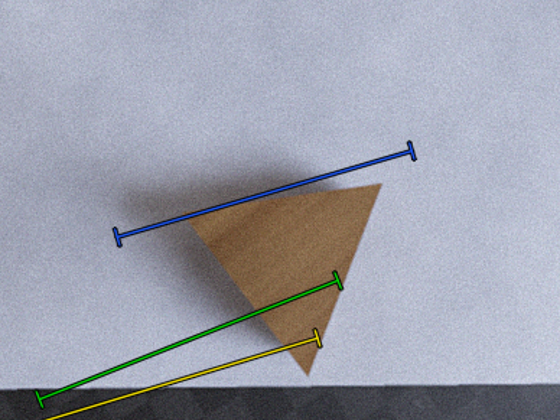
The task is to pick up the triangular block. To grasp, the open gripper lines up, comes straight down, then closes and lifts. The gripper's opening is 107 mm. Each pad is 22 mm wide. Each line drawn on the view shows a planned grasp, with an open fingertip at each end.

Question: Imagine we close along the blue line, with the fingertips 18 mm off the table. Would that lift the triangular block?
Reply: Yes.
